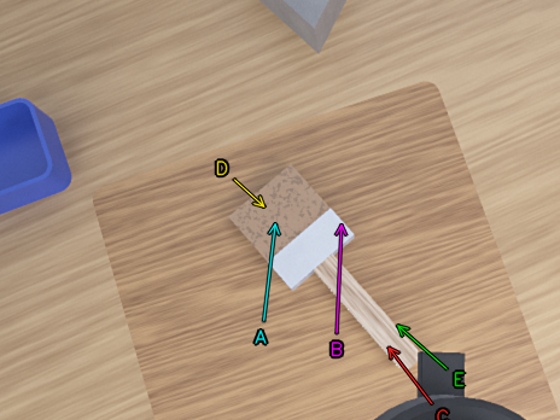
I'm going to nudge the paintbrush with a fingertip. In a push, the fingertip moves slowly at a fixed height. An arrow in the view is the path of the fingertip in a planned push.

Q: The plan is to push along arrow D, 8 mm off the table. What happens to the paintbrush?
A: It slides along with almost no turn.
